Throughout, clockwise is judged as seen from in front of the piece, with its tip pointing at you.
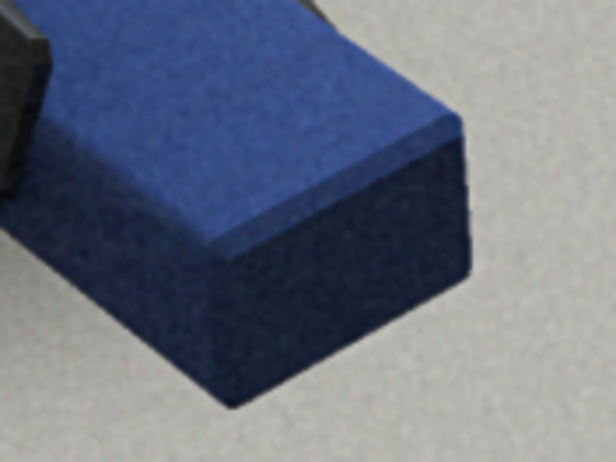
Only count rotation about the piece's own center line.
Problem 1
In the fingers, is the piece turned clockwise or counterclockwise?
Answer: counterclockwise
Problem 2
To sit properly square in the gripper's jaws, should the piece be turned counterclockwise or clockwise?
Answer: clockwise
